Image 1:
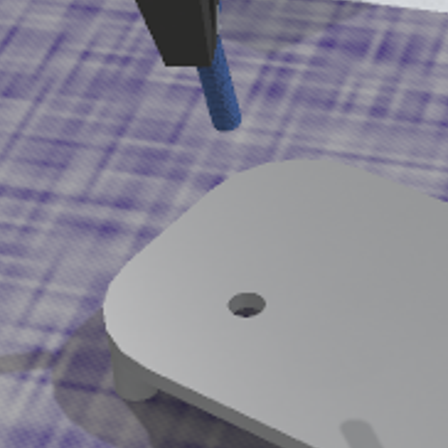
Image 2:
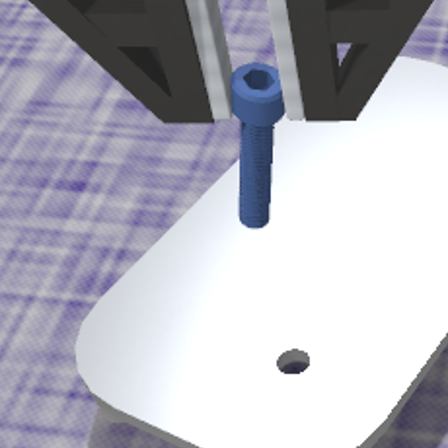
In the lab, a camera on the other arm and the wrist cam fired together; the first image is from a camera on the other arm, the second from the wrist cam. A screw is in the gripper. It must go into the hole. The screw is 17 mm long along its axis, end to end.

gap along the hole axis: 22.8 mm
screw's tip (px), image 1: (227, 121)
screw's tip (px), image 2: (254, 218)
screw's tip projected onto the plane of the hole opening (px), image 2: (287, 368)
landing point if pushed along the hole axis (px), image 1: (238, 300)

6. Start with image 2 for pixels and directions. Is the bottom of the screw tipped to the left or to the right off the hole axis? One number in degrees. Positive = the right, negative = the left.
-9
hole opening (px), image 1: (246, 304)
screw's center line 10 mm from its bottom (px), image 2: (256, 144)

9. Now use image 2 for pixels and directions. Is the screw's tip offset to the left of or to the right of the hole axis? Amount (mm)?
0.9 mm left

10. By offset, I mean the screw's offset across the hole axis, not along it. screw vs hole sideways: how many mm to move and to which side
0.9 mm, right

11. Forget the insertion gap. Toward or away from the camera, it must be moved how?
Away from the camera

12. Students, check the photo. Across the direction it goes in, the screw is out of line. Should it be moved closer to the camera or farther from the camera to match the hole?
Farther
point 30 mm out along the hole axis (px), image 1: (232, 62)

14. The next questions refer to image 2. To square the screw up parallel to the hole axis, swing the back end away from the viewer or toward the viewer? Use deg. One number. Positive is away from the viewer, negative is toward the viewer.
9
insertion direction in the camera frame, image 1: [0.02, 0.70, 0.72]
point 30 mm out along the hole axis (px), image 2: (249, 151)
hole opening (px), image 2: (293, 361)

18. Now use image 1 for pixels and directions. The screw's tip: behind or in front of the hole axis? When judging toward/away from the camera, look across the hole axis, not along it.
behind

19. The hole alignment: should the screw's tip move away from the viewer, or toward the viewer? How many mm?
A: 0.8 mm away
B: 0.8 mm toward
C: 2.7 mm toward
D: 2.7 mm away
B
